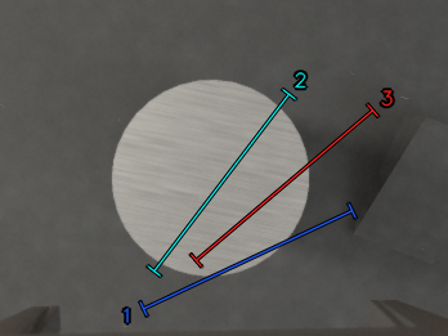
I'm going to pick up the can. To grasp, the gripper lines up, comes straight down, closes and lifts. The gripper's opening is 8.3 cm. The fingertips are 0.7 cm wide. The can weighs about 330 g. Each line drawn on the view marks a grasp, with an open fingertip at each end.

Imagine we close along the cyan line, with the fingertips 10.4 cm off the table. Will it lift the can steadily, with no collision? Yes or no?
Yes
